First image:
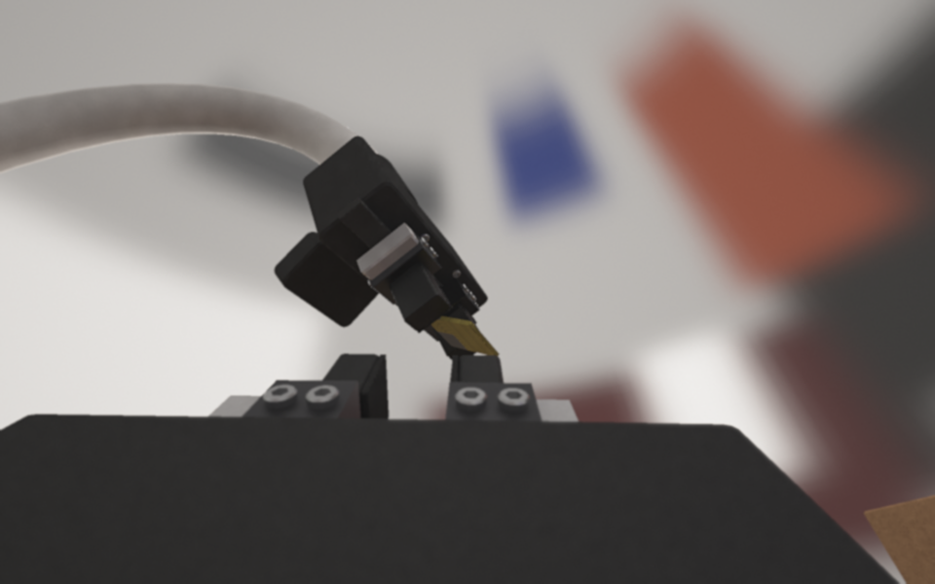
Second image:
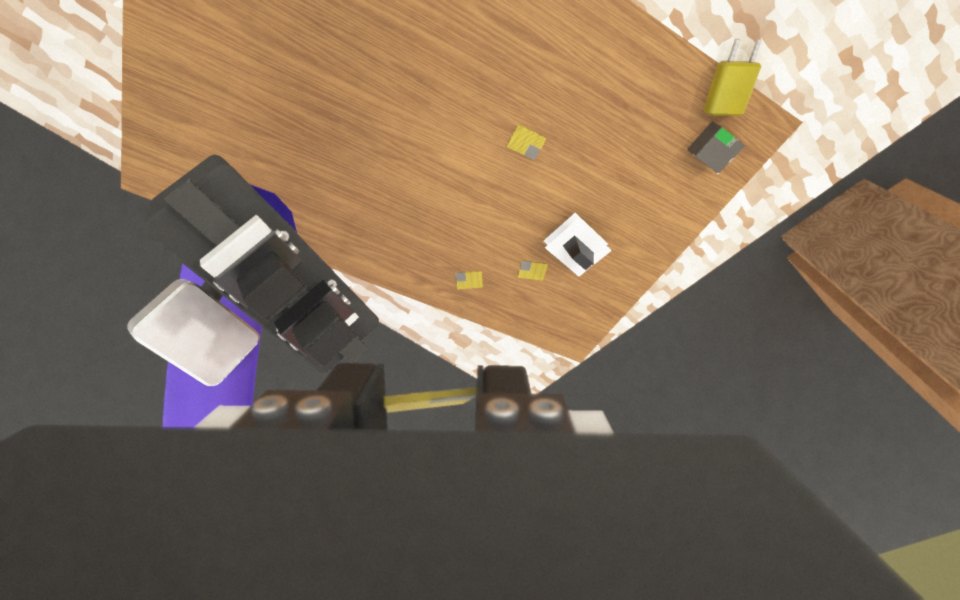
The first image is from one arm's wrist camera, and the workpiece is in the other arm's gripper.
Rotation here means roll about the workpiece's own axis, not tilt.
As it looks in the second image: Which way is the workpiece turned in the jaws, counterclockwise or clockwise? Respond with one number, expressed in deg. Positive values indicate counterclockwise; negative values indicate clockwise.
+8

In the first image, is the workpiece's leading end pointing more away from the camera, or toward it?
toward

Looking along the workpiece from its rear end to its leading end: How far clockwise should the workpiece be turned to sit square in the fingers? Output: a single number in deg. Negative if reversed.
+8

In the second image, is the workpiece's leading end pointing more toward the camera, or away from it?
away

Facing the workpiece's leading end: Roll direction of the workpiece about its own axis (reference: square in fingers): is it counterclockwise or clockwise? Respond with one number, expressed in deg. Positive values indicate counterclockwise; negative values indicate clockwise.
-8

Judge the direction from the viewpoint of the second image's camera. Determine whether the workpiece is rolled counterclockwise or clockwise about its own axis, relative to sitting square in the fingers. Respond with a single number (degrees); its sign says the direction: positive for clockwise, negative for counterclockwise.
-8
